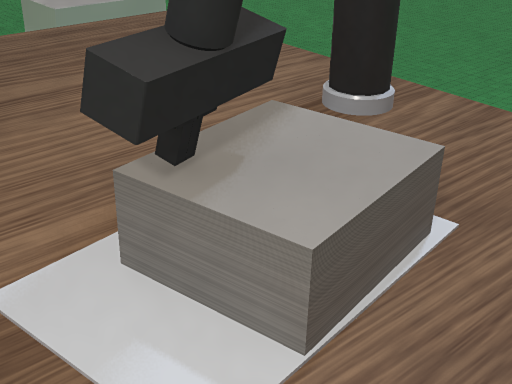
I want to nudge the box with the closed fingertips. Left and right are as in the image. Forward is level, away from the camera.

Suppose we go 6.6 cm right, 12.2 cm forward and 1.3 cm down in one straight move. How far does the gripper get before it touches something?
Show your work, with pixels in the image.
Path of the gripper's tip: (174, 155) to (265, 113)
Height above the table: 8.6 cm to 7.4 cm
After 6.9 cm, a finger hits the box at (233, 136).
Answer: About 6.9 cm
